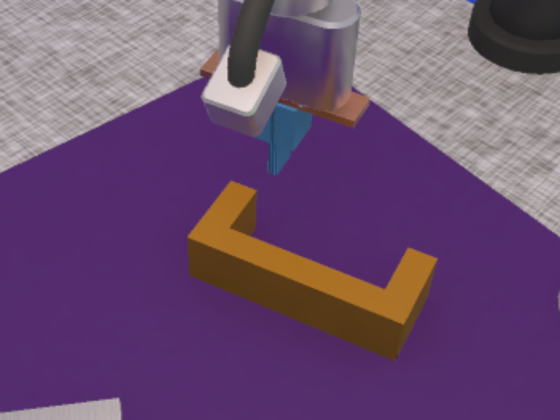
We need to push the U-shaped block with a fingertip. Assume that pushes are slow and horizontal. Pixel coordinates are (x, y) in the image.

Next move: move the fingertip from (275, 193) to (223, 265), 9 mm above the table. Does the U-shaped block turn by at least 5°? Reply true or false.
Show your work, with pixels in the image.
In the image, it goes mostly down.
The center of mass is at (303, 277). Projected to the push's height, it's at (302, 286).
The push's line passes left of the center of mass.
Pushing down, left of the center of mass, turns it counterclockwise.
Answer: true
